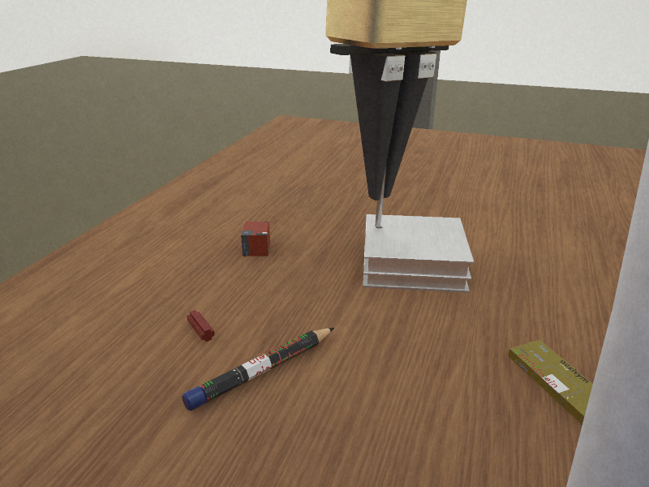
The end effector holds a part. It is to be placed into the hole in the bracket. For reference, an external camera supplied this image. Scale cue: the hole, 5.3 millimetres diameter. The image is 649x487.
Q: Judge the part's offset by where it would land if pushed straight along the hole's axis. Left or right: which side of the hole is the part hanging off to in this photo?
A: left

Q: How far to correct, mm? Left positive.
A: -1.6 mm
